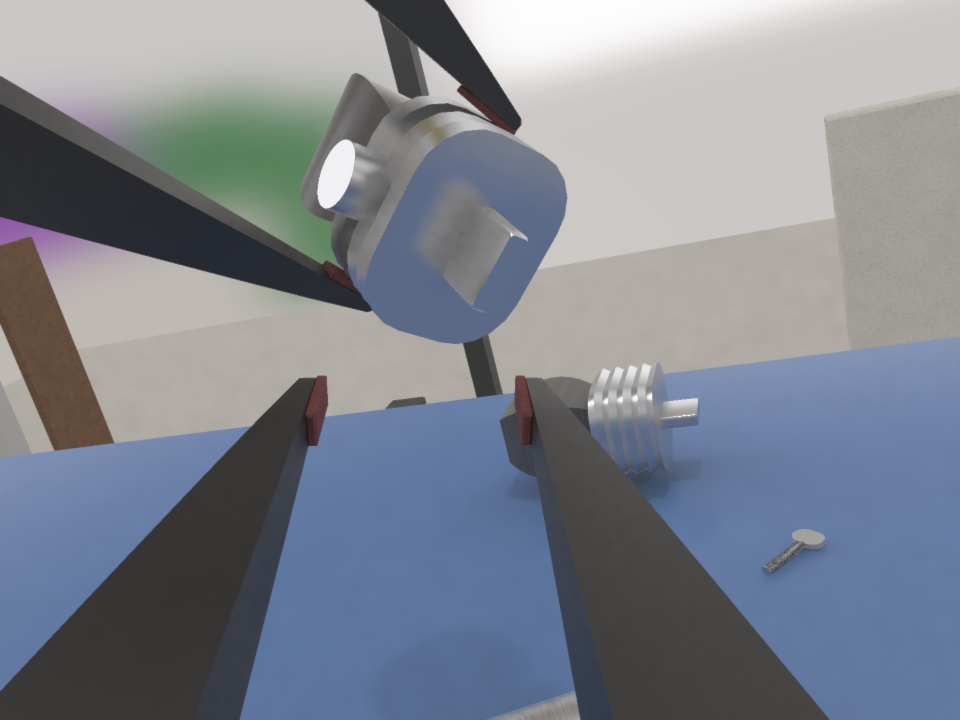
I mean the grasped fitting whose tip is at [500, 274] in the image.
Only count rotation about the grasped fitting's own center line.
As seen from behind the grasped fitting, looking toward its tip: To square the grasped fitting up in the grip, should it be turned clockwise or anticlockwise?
Anticlockwise
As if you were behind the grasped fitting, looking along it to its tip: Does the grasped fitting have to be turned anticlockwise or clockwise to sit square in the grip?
Anticlockwise
